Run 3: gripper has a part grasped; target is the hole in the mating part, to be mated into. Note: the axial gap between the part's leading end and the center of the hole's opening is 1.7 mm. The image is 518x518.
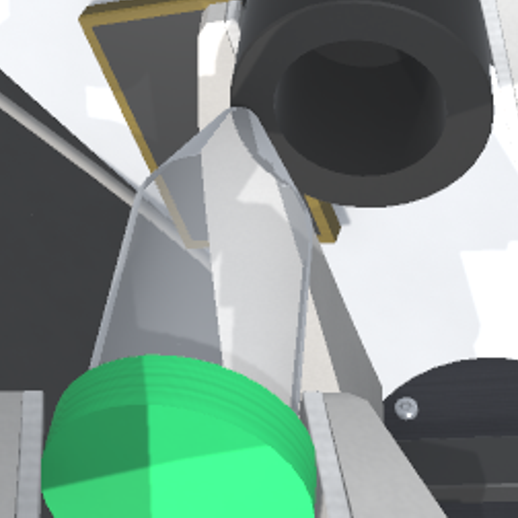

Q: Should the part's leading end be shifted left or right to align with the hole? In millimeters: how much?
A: right, 17.1 mm
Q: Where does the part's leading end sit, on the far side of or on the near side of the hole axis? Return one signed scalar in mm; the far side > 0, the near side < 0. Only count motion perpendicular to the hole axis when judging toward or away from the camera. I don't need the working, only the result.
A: 3.9
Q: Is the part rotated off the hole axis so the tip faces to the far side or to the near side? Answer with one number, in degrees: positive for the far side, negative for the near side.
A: 0
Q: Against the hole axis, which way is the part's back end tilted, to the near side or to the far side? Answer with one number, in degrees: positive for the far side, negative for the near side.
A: 0
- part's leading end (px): [239, 123]
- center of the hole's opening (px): [358, 110]
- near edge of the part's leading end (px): [240, 106]
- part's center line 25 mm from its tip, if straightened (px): [218, 242]
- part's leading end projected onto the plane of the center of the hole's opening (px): [240, 115]
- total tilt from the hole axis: 0 degrees
